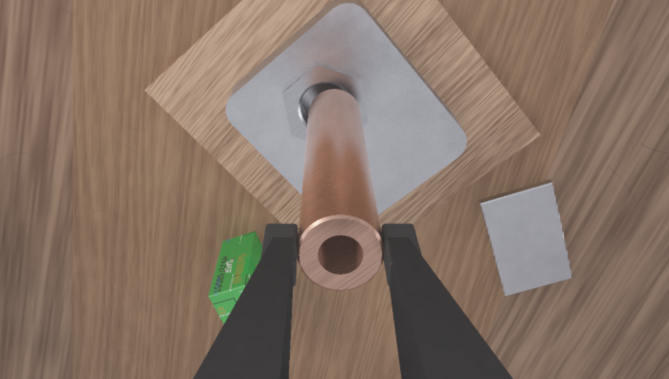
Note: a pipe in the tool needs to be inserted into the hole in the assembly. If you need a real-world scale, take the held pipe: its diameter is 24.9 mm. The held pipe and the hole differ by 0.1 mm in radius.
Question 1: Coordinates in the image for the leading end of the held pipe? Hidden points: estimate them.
[334, 114]
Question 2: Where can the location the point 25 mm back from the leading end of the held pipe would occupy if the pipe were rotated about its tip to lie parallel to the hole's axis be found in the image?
[335, 134]
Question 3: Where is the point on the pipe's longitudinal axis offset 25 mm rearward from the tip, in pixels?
[335, 131]
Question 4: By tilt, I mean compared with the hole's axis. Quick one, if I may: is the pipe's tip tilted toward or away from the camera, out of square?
Away
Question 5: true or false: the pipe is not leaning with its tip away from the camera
false
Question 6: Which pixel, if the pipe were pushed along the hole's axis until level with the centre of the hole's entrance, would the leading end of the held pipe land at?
[333, 108]
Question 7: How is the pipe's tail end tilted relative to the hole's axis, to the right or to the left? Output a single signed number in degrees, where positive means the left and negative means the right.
0
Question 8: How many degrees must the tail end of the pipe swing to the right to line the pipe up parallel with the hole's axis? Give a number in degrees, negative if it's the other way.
0
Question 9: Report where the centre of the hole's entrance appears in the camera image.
[325, 108]
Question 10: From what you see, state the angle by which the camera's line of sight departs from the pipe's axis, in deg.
18 deg
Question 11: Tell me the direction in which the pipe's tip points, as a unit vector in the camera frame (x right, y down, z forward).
[0.01, -0.38, 0.92]
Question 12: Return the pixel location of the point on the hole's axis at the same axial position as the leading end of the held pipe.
[325, 114]
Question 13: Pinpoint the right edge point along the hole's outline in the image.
[351, 107]
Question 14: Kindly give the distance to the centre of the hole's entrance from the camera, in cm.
29.8 cm
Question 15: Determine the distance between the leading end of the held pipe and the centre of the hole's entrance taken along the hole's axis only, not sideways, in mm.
8.0 mm
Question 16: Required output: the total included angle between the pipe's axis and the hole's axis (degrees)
3 deg
